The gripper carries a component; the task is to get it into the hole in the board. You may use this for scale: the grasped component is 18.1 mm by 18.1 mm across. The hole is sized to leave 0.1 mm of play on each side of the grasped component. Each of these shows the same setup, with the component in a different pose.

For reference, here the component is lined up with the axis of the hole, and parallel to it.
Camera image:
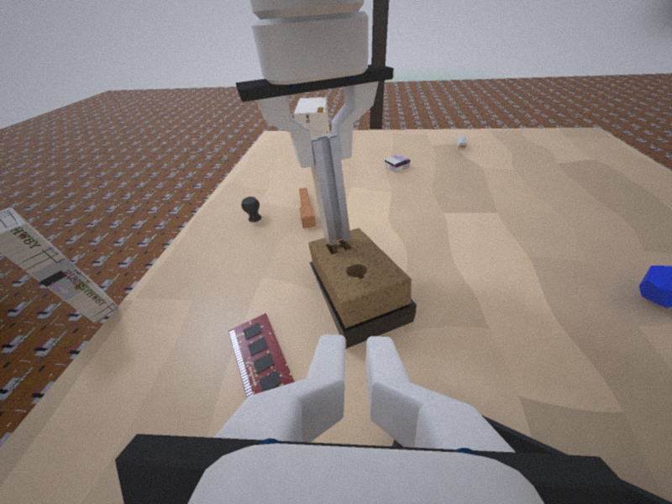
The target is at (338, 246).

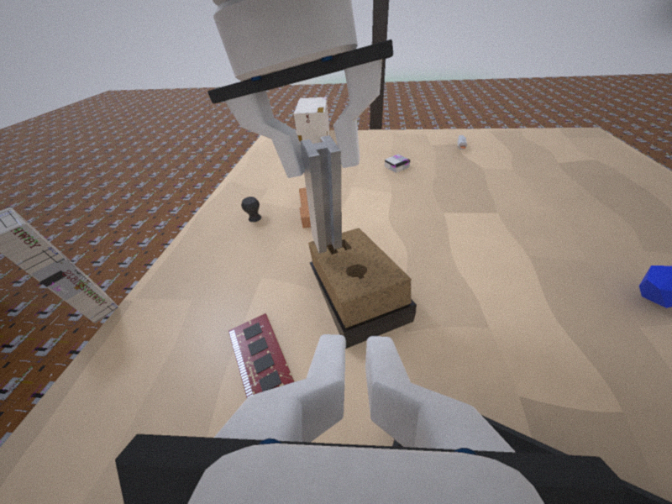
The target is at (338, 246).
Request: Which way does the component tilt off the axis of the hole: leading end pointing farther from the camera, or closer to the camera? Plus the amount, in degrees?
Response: Farther, 18°
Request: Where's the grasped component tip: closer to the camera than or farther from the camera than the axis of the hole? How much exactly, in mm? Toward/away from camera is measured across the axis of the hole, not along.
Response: Closer, 14.3 mm
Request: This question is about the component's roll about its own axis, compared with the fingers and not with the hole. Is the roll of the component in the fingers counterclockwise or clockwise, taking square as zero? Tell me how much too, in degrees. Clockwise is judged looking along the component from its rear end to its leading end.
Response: Counterclockwise, 24°
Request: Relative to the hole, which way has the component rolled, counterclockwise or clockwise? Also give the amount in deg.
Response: Clockwise, 1°
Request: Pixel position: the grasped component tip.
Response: (326, 242)

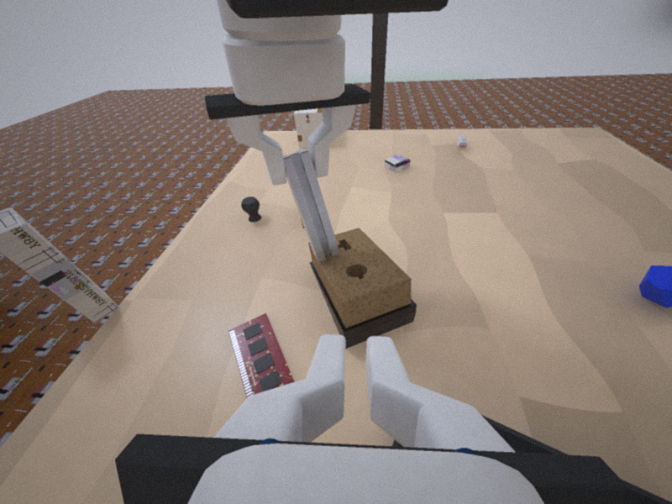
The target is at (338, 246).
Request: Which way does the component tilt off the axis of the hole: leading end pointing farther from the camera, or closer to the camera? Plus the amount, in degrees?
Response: Closer, 4°
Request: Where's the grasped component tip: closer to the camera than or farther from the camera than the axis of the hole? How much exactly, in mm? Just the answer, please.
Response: Closer, 11.8 mm
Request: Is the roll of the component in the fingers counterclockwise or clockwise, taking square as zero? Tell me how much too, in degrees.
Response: Clockwise, 3°
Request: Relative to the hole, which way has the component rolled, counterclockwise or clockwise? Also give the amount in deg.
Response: Clockwise, 1°
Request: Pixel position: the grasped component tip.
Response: (326, 254)

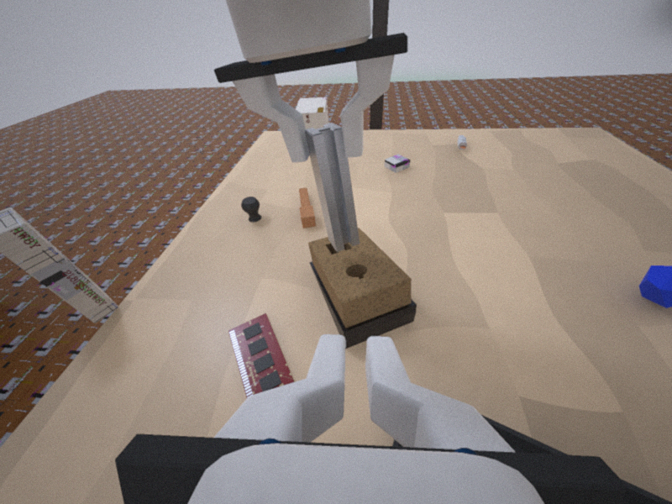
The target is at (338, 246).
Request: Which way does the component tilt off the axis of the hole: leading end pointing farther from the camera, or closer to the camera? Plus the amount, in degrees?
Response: Farther, 5°
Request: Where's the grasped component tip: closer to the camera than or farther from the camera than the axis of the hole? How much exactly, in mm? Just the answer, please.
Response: Closer, 23.2 mm
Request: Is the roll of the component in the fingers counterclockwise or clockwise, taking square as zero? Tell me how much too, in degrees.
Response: Counterclockwise, 29°
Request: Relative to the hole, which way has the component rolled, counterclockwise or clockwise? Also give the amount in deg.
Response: Counterclockwise, 1°
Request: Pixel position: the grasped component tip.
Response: (344, 242)
